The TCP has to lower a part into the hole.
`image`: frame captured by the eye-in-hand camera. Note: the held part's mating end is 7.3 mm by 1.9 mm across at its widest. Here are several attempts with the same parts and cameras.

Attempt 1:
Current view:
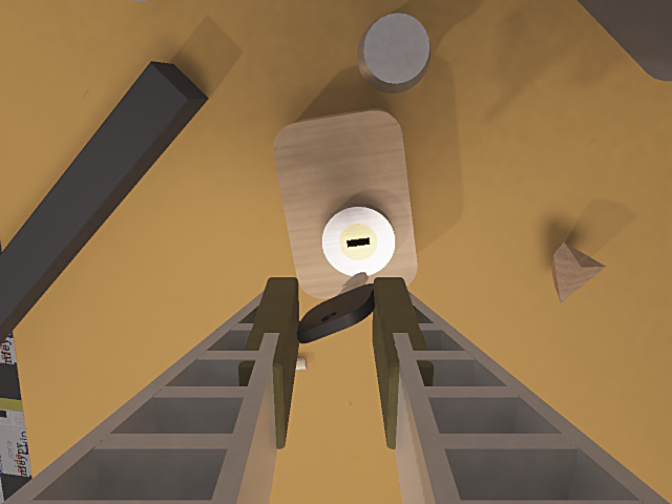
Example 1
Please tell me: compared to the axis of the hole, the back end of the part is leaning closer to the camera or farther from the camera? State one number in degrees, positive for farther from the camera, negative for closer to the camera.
-2
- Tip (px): [358, 276]

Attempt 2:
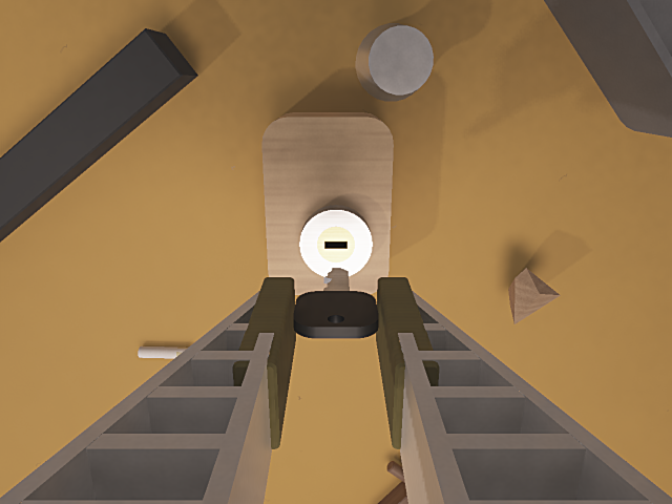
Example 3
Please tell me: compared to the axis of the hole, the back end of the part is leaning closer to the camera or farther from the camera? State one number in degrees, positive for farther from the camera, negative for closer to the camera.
0
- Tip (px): [335, 270]

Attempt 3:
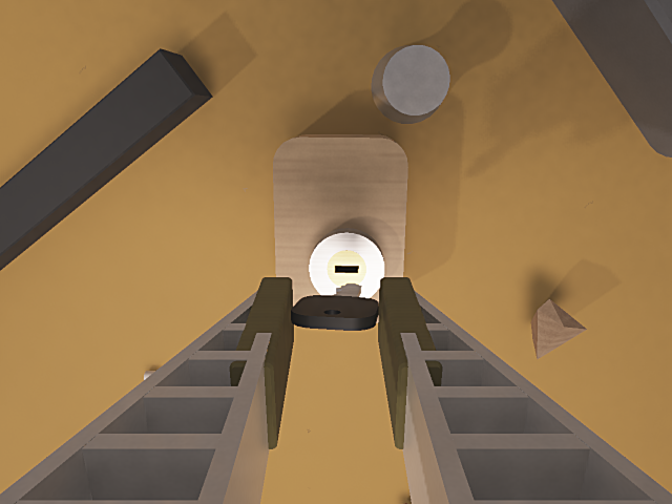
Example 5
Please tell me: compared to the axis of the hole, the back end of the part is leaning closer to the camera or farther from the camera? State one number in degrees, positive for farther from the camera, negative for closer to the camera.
-7
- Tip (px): [351, 286]

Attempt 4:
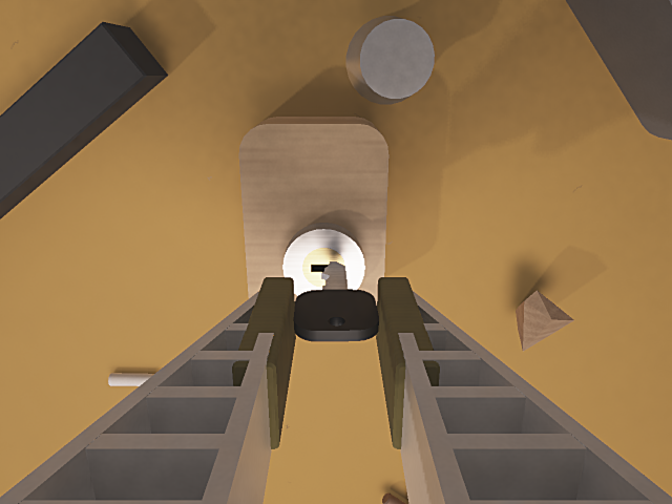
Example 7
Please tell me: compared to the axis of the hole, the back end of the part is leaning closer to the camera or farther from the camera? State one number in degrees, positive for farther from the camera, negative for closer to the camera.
3
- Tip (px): [333, 264]

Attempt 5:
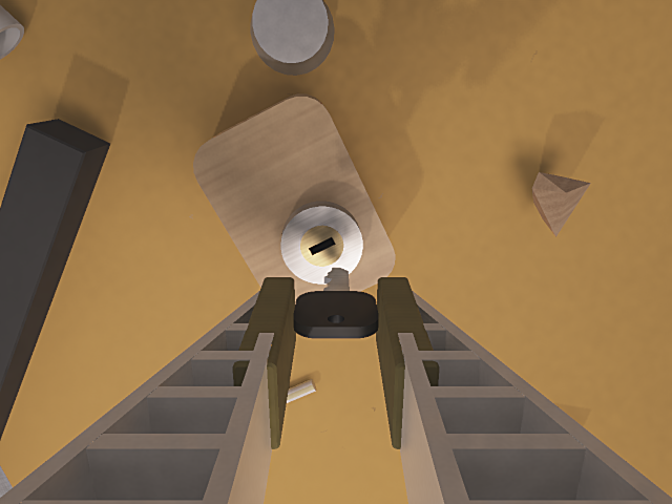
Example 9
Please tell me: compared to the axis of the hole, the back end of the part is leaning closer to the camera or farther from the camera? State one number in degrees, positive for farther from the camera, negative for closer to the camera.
-1
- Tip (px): [335, 270]

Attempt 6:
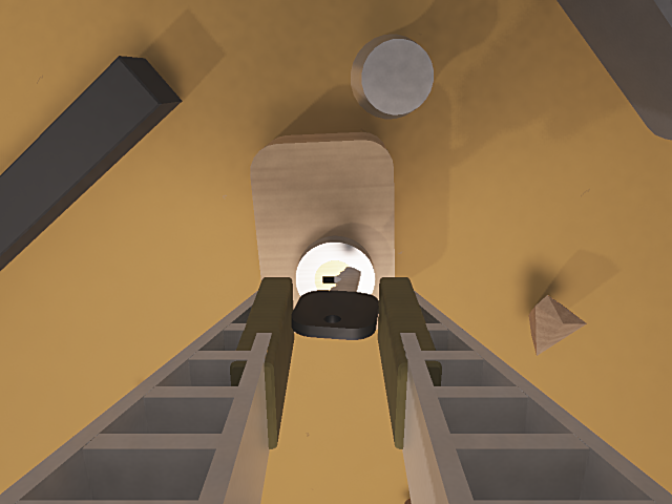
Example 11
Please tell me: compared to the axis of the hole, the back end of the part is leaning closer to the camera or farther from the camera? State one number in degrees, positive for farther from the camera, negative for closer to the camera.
1
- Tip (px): [349, 269]

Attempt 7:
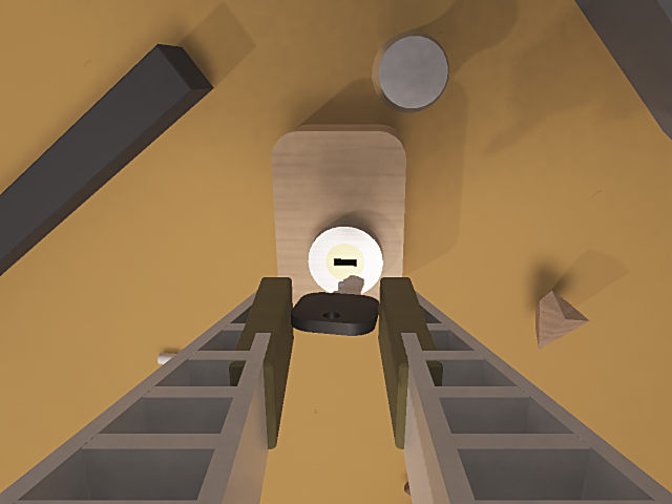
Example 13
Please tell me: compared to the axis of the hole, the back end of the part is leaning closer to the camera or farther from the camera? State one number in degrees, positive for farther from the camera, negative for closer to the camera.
-5
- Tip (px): [353, 278]

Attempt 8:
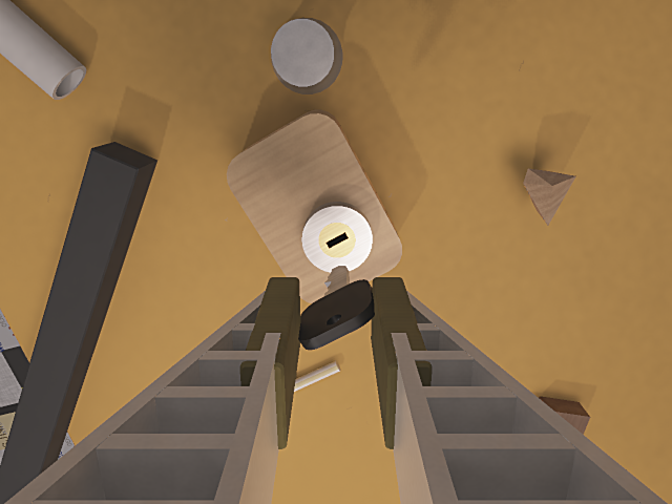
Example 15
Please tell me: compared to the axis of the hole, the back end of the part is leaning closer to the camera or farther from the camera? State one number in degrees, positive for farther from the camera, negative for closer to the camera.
0
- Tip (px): [336, 270]
